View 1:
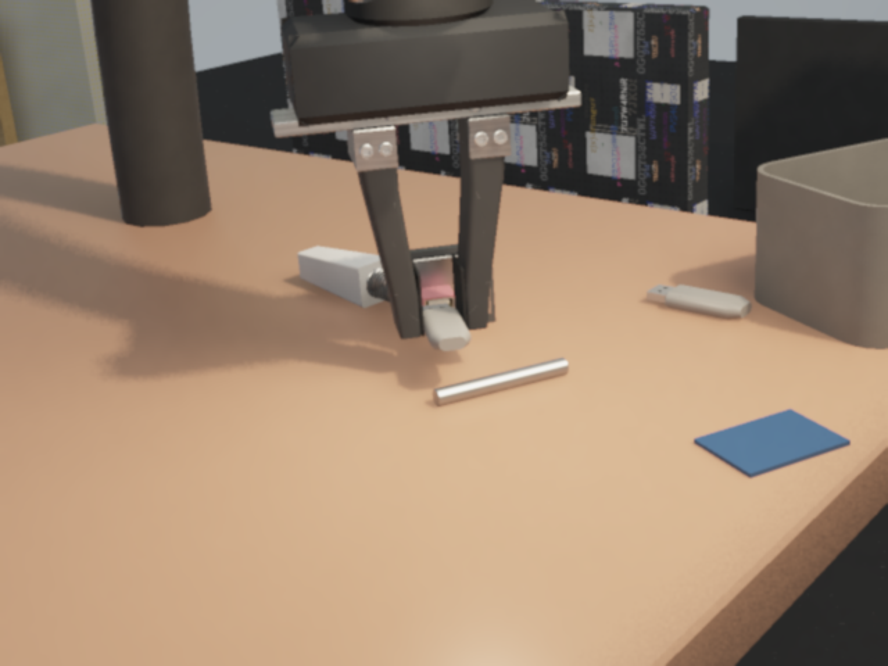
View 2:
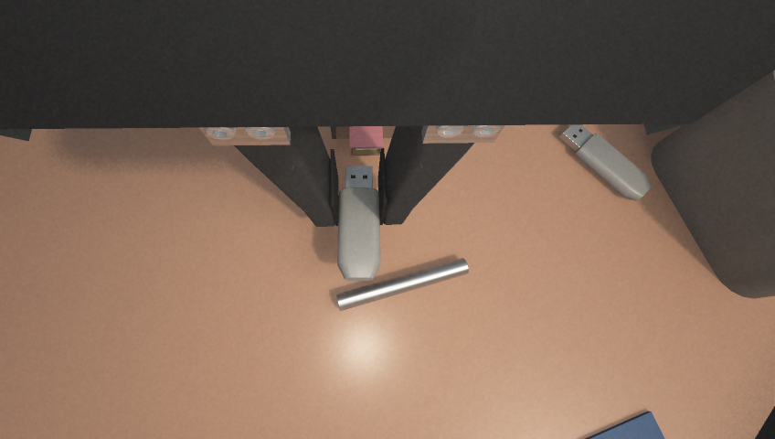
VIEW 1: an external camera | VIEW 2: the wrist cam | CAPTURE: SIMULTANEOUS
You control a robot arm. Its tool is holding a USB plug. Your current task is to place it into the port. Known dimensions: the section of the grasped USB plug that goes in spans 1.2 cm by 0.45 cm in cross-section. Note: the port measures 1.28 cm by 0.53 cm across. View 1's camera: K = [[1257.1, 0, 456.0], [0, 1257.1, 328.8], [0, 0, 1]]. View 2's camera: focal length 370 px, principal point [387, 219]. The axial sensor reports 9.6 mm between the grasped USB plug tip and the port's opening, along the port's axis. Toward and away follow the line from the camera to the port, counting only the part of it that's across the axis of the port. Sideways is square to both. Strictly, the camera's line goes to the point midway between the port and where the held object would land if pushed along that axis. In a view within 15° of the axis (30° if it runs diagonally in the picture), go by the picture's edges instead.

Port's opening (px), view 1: [439, 305]
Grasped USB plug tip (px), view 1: [435, 309]
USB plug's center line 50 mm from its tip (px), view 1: [452, 343]
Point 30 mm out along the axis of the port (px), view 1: [451, 327]
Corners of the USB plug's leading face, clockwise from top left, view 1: [421, 305], [447, 302], [448, 312], [422, 315]
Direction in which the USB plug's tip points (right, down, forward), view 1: [-0.16, -0.30, 0.94]
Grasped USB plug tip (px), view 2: [359, 168]
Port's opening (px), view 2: [366, 151]
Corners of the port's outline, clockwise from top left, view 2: [352, 148], [380, 148], [379, 154], [352, 154]
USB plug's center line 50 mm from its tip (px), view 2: [359, 276]
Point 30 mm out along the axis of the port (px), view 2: [368, 211]
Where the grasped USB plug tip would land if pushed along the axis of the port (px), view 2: [358, 149]
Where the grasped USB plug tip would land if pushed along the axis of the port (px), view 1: [431, 302]

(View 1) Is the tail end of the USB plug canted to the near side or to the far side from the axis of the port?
Near side

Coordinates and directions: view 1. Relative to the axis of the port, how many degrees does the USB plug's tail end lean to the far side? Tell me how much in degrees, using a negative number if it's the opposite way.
-3.6

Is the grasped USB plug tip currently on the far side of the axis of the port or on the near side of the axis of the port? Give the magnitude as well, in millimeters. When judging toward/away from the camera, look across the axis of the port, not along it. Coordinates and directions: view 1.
Near side, 3 mm

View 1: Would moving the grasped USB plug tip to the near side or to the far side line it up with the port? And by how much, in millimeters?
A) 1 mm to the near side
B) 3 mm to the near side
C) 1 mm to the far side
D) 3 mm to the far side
D
